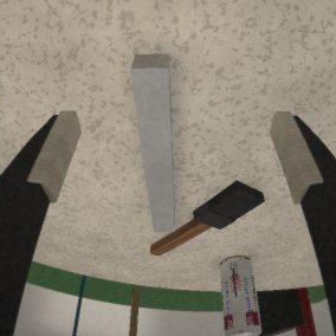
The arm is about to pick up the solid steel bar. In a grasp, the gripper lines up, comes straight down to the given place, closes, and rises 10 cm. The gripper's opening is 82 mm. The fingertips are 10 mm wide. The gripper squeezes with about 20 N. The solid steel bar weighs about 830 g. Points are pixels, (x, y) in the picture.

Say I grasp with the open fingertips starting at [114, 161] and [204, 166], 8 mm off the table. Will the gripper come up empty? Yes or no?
No
